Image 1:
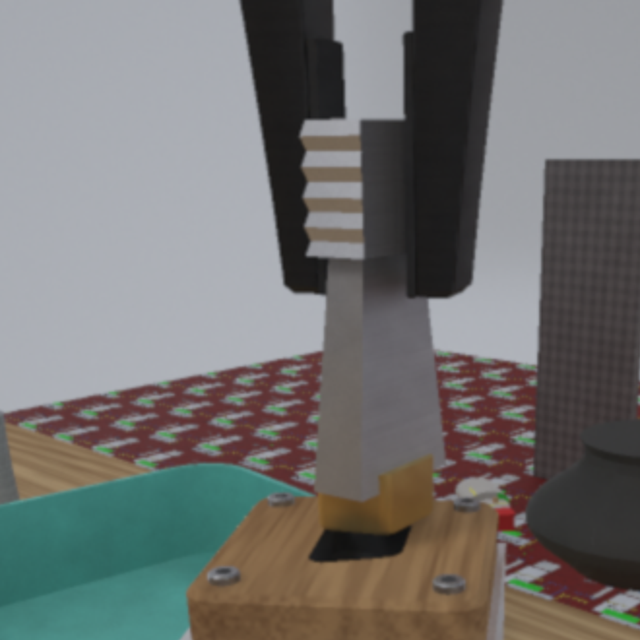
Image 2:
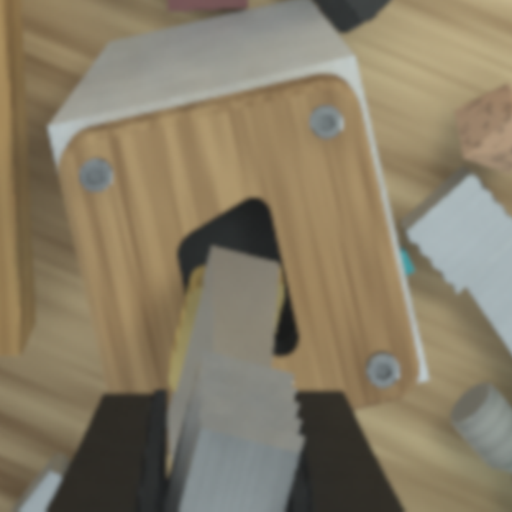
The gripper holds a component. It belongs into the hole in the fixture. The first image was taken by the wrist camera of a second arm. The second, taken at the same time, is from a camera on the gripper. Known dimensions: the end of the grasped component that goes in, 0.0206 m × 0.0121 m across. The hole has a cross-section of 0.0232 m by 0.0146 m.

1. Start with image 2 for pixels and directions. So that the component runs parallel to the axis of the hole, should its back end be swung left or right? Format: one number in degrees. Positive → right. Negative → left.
0

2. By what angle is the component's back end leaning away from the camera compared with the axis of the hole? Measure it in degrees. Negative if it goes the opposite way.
0

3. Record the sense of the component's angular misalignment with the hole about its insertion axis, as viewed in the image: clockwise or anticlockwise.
clockwise

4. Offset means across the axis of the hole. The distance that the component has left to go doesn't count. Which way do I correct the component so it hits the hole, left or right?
right

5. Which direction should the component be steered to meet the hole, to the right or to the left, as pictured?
It should be steered to the right.

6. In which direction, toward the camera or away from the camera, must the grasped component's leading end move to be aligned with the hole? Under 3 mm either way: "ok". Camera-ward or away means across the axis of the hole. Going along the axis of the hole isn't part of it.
toward

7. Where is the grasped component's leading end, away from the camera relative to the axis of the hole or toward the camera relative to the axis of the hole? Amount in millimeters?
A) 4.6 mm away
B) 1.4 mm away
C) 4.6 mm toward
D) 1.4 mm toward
A
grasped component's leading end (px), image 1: (383, 517)
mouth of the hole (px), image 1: (363, 537)
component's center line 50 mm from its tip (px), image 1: (375, 194)
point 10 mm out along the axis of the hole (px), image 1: (361, 479)
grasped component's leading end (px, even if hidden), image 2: (223, 322)
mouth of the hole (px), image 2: (235, 284)
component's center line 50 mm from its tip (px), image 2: (224, 489)
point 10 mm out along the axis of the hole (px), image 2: (236, 307)
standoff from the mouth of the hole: 2.2 mm
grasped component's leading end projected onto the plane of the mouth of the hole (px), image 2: (223, 317)
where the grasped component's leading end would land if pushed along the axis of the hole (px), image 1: (383, 529)

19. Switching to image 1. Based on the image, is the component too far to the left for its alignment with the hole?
No

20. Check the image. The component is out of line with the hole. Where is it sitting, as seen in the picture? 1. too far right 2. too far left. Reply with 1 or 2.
1

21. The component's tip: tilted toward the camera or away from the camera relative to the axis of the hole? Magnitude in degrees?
0°

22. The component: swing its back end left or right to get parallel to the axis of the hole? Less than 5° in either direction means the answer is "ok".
ok
